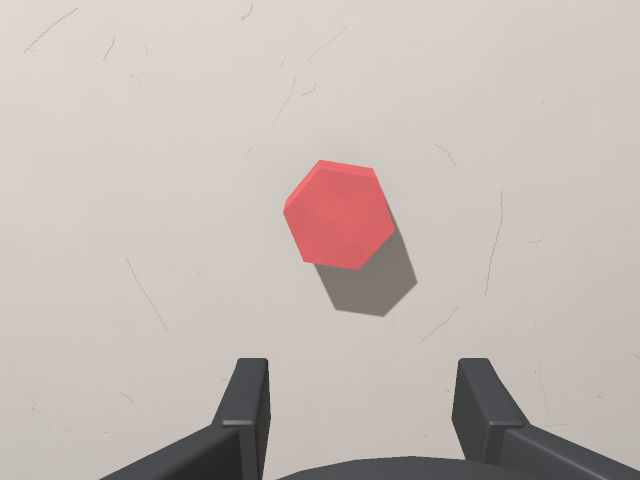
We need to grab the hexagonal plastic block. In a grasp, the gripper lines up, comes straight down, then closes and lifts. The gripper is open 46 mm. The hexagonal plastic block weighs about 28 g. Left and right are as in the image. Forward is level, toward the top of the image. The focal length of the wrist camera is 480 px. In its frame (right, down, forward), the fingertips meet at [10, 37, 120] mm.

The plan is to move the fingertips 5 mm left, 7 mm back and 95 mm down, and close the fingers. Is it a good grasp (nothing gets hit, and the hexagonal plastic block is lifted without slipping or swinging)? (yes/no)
no
